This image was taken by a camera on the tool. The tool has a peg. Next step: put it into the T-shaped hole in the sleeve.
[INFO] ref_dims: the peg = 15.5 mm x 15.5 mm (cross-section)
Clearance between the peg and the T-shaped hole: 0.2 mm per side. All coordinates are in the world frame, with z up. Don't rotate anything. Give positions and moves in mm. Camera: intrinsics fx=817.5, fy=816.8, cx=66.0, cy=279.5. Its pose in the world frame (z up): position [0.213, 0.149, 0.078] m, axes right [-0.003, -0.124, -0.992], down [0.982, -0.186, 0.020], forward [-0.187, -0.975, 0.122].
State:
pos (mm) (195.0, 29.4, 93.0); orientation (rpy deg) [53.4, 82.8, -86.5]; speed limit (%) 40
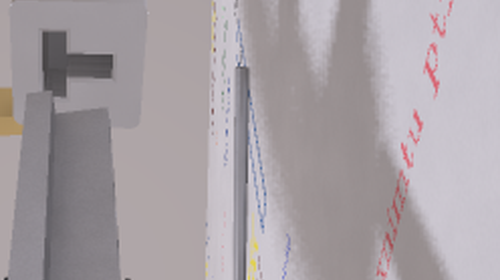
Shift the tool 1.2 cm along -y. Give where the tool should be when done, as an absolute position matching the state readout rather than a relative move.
(195.0, 17.4, 93.0)
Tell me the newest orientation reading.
[53.4, 82.8, -86.5]
